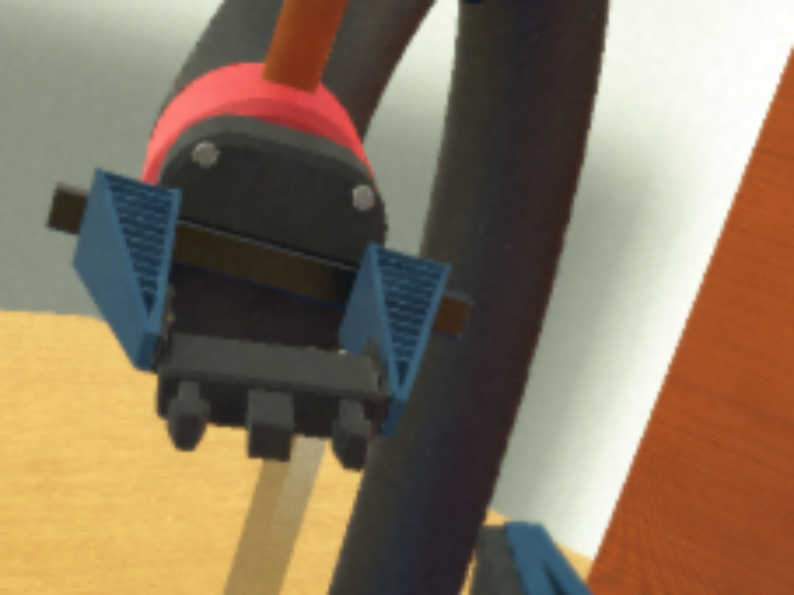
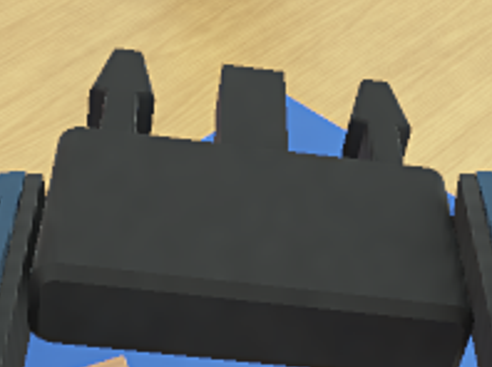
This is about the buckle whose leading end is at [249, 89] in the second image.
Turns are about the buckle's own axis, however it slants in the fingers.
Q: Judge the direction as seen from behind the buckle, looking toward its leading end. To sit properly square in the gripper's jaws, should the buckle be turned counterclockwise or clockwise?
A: Counterclockwise
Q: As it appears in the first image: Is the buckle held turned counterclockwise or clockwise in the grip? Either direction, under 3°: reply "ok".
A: Counterclockwise
